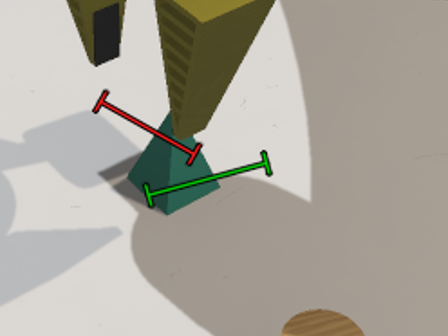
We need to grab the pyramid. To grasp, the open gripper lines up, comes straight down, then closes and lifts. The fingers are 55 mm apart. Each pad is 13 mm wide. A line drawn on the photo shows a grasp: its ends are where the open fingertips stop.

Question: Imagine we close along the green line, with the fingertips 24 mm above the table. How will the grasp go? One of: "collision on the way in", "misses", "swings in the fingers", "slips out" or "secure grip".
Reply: misses
